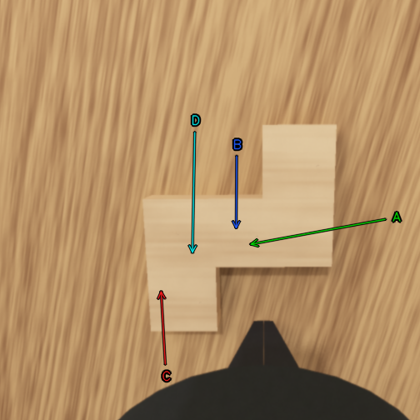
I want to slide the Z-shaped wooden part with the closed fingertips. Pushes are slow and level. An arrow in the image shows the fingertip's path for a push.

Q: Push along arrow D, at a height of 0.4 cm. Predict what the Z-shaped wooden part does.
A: It slides, and turns counterclockwise by about 25° (seen from above).
